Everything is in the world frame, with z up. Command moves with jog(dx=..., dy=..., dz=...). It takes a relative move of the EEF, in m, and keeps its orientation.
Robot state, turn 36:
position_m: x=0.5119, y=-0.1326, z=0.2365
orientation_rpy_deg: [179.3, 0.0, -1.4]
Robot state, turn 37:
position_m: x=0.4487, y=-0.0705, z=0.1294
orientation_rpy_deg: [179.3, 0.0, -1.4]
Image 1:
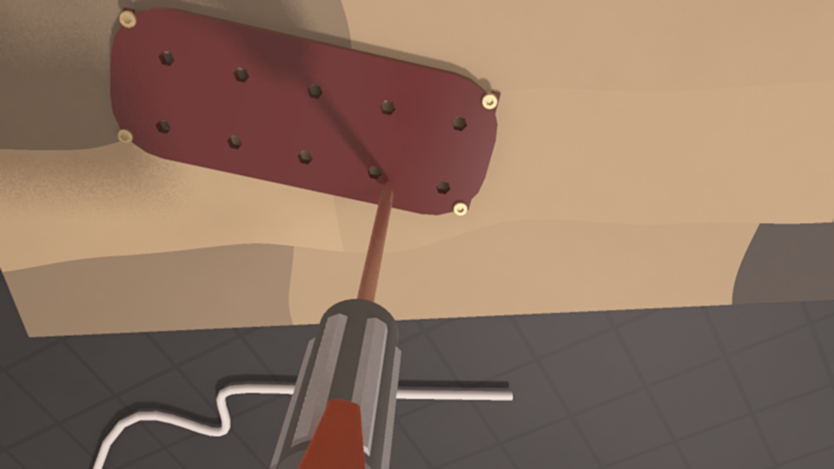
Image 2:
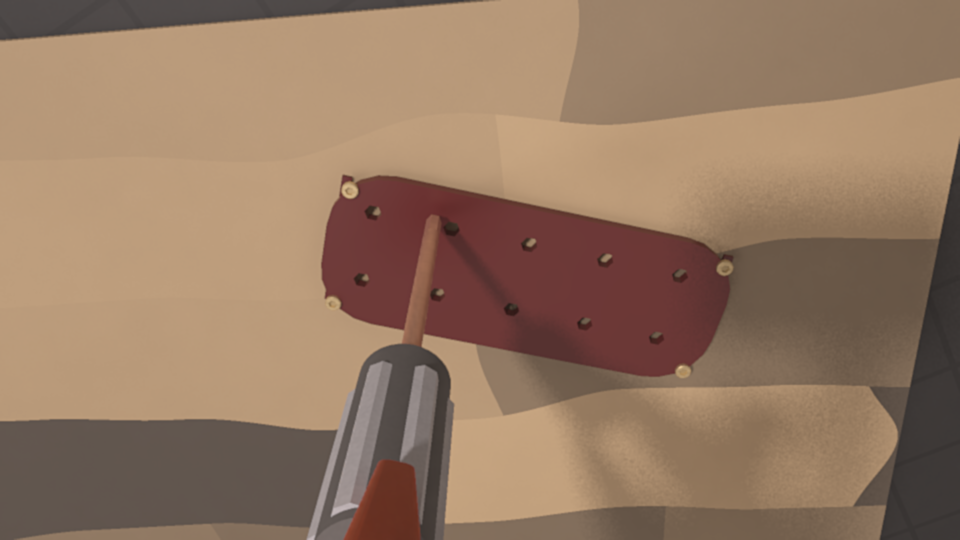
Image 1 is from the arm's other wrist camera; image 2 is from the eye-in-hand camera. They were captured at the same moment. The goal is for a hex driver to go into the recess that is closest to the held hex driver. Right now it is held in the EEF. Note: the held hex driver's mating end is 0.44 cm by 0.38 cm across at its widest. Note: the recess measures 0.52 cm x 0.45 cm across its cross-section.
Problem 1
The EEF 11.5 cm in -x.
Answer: jog(dx=-0.1150, dy=0.0000, dz=0.0000)
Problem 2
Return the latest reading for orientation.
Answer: [179.3, 0.0, -1.4]
